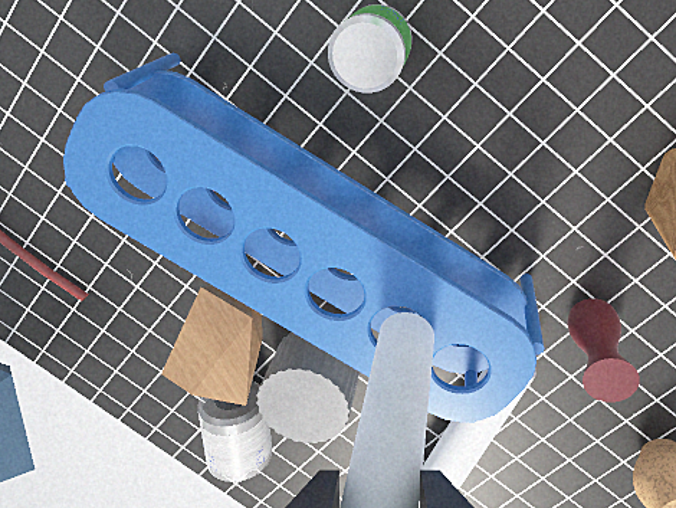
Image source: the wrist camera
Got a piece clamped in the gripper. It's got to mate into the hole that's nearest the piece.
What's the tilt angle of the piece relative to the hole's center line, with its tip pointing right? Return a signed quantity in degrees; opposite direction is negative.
0.0
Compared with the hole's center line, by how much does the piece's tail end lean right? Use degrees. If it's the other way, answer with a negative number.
0.0
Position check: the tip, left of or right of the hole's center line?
right
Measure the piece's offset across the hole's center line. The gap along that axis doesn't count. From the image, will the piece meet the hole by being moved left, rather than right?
Yes
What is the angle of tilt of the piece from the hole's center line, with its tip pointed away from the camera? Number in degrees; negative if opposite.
0.0
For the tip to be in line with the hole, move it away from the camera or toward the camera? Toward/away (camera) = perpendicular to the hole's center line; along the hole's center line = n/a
away
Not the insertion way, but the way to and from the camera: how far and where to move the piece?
0.9 mm farther from the camera
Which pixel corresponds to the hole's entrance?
[398, 332]
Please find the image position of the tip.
[407, 333]
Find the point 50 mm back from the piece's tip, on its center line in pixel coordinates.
[389, 446]
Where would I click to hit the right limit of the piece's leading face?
[431, 338]
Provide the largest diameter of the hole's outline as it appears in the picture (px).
58 px
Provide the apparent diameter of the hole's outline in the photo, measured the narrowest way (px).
47 px
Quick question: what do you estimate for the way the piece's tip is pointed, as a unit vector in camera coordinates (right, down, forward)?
[0.14, -0.39, 0.91]
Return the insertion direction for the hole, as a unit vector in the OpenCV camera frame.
[0.14, -0.39, 0.91]
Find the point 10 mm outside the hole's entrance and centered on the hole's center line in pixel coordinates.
[394, 350]
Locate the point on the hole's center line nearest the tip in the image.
[397, 334]
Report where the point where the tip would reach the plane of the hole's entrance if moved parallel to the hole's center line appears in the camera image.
[407, 331]
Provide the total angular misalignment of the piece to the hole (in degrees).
0.0°
